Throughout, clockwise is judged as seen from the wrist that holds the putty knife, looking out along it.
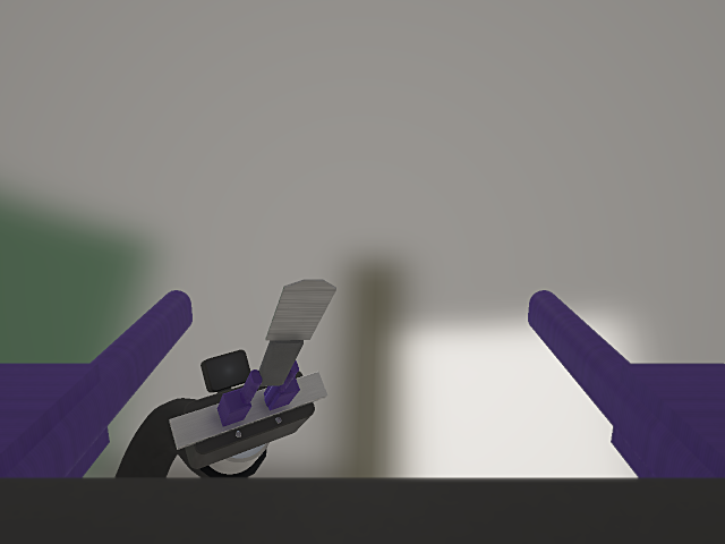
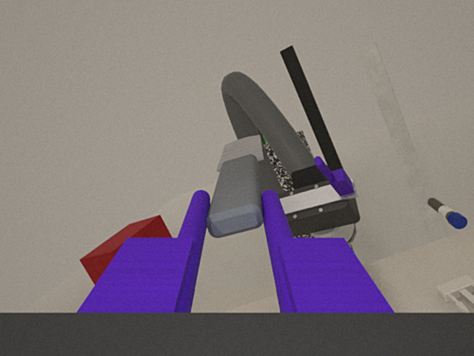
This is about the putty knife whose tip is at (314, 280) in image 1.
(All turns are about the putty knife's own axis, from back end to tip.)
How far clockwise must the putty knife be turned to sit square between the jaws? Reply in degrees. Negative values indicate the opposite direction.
17

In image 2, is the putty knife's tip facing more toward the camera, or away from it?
away

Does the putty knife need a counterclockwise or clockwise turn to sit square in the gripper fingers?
clockwise
